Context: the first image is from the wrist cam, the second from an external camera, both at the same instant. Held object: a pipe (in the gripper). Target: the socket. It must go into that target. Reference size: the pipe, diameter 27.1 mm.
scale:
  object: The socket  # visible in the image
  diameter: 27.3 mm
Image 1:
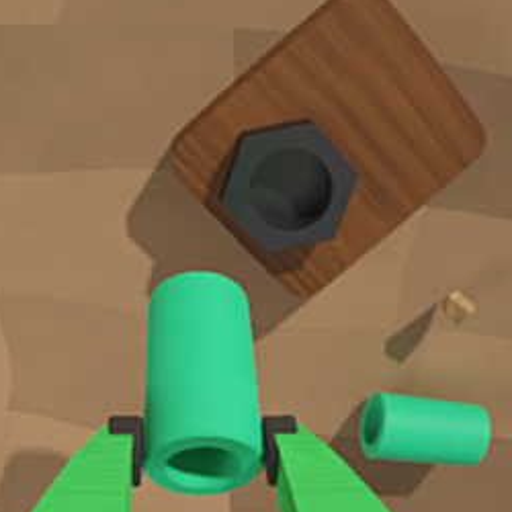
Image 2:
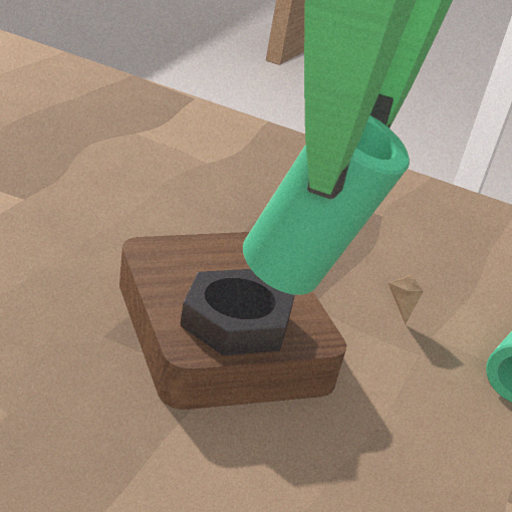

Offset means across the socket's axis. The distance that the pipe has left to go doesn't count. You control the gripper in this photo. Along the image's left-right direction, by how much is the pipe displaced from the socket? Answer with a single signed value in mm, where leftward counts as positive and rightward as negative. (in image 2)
-11.4 mm

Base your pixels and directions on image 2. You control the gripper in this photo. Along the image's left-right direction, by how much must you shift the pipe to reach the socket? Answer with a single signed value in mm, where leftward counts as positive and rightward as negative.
+11.4 mm

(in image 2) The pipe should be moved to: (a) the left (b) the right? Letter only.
a

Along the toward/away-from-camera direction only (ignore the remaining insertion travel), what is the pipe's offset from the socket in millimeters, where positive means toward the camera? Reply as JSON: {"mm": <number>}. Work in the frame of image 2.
{"mm": 36.0}

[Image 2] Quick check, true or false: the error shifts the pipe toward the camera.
True

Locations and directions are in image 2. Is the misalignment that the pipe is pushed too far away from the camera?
No

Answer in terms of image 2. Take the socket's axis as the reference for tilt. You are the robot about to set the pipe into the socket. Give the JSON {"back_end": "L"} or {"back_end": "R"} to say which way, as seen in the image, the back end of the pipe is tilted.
{"back_end": "R"}

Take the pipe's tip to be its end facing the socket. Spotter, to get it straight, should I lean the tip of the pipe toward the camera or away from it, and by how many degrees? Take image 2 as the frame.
Toward the camera, 7°

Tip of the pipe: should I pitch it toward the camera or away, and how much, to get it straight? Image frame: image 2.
Toward, 7°
